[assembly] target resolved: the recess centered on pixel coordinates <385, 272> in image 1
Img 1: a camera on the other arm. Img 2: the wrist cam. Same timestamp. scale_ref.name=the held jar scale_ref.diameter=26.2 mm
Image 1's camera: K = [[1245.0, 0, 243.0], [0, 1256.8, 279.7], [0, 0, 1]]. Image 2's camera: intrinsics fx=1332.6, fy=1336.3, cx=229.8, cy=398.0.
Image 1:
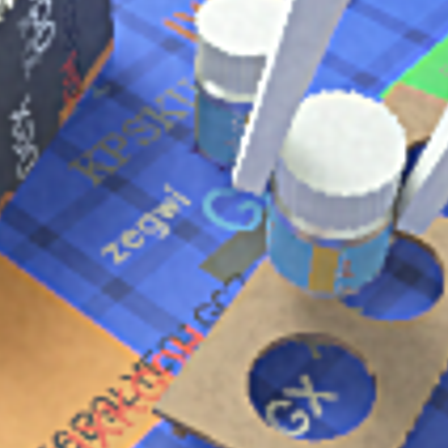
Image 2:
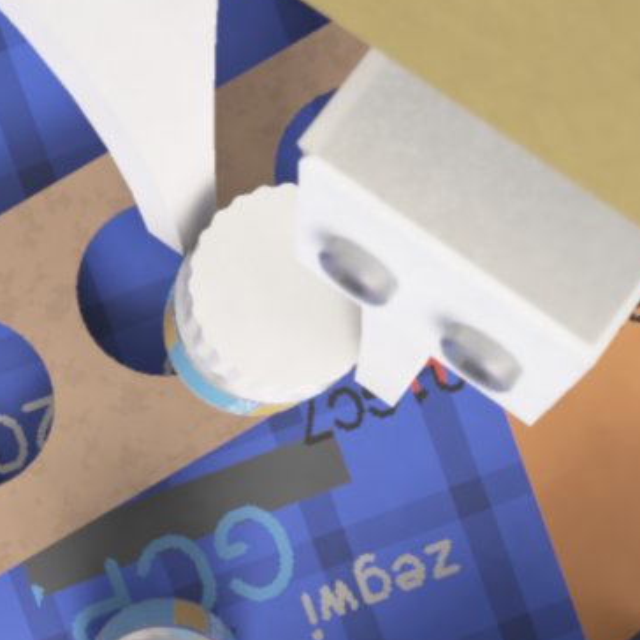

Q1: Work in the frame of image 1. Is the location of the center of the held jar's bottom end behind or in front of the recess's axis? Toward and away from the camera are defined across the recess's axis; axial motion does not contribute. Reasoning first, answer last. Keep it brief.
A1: Bottom at (325, 250), recess at (385, 272)
Gap along the axis ≈ 8.2 mm
Pushed straight in, it lands at (322, 274)
Its miss has a component of 11.3 px toward the viewer
Scale that way ≈ 3.41 px/mm
Offset = 11.3 / 3.41 = 3.3 mm
Answer: in front
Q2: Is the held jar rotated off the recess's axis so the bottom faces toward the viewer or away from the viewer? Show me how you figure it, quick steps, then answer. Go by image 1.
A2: Bottom at (325, 250)
30 mm back along its center line: (337, 168)
If it were straight, that would be at (336, 150)
The difference has a component of 16.2 px toward the viewer
At about 3.56 px/mm, that's 16.2 / 3.56 = 4.6 mm
Its top leans asin(4.6 / 30) = 9° that way, so its bottom points away from the viewer
Answer: away
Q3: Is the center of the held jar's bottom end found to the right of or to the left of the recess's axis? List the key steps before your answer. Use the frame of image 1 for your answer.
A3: Bottom at (325, 250), recess at (385, 272)
Gap along the axis ≈ 8.2 mm
Pushed straight in, it lands at (322, 274)
Its miss has a component of 62.3 px to the left
Scale that way ≈ 4.47 px/mm
Offset = 62.3 / 4.47 = 13.9 mm
Answer: left
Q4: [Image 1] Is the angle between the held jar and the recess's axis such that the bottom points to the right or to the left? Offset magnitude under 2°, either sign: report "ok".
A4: ok
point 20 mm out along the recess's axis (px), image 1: (396, 211)
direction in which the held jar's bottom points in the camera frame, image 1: [-0.03, 0.51, 0.86]
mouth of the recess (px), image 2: (164, 288)
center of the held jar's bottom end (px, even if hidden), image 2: (250, 328)
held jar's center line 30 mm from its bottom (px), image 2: (280, 296)
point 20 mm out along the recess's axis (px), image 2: (162, 283)
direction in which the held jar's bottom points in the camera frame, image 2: [-0.11, 0.09, 0.99]
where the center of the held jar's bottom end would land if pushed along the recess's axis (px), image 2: (247, 329)
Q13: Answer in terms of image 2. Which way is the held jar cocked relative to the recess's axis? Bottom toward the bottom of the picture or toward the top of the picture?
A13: down
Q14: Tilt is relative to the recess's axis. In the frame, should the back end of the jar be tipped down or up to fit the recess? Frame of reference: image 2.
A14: down
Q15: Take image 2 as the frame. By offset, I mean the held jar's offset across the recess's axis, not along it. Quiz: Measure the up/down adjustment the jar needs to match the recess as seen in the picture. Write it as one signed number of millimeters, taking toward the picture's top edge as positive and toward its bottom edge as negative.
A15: +6.3 mm
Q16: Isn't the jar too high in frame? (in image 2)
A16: No
